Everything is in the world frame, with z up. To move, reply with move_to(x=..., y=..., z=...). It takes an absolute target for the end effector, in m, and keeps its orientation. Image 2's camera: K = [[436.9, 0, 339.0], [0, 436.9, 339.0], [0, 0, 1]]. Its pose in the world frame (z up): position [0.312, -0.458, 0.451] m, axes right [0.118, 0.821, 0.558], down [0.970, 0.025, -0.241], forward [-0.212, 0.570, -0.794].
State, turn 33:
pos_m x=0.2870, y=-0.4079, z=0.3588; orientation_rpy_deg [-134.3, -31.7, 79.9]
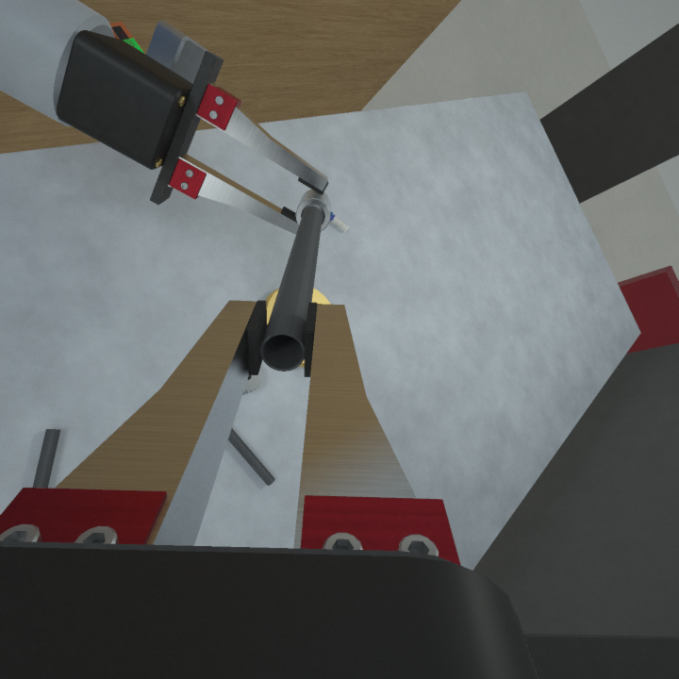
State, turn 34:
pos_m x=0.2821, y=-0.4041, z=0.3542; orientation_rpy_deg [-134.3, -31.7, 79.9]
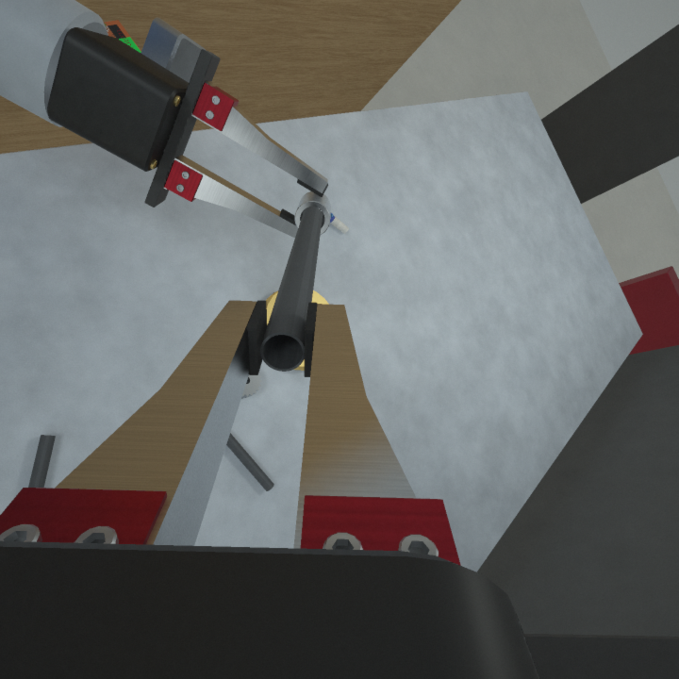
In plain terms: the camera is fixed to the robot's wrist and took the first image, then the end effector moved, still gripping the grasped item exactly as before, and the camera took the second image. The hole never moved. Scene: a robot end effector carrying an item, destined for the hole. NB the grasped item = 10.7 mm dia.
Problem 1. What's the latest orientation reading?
[-134.3, -31.7, 79.9]
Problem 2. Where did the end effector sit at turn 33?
x=0.2870, y=-0.4079, z=0.3588
